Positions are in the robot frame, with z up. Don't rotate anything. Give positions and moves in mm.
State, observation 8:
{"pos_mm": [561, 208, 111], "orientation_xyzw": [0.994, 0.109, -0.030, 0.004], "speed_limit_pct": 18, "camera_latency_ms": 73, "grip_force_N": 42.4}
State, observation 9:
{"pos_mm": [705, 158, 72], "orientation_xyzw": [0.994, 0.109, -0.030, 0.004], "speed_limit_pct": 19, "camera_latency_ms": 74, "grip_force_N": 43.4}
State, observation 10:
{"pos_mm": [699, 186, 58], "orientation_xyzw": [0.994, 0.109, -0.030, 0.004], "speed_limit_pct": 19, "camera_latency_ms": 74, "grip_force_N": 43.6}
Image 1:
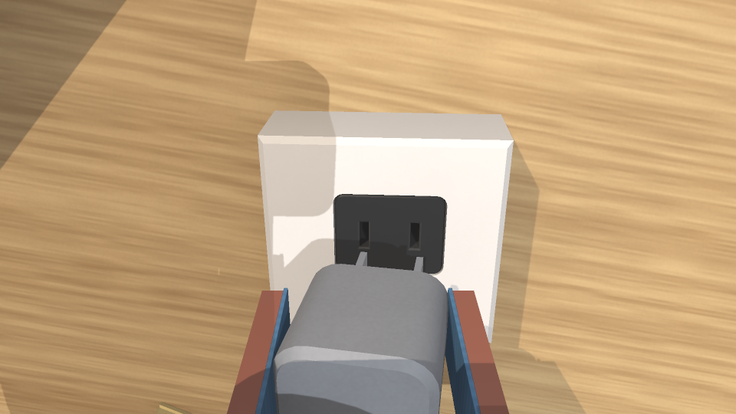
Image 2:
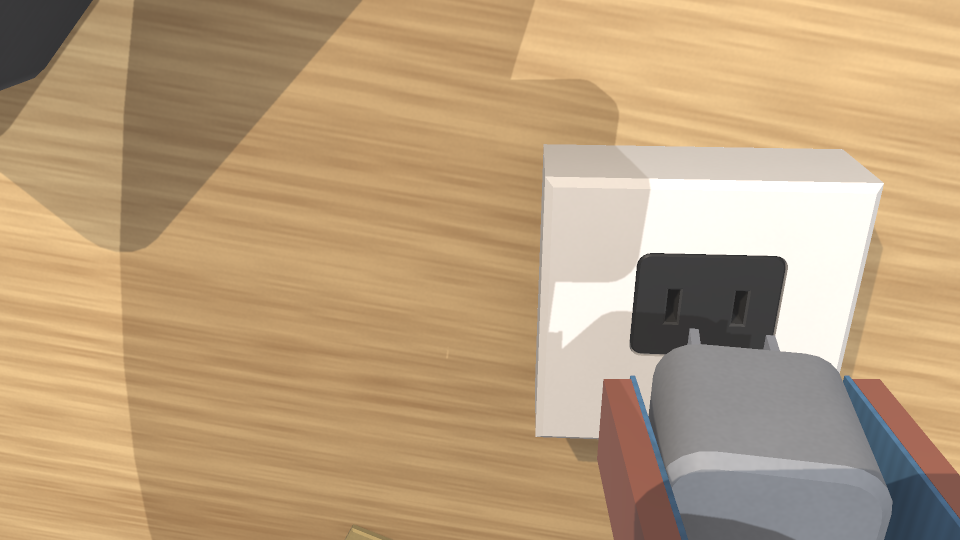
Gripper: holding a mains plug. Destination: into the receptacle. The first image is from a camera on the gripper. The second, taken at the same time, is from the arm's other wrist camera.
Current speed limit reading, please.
19%
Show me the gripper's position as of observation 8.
[561, 208, 111]
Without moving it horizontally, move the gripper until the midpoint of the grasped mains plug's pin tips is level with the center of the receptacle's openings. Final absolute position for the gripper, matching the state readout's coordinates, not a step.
[699, 186, 43]
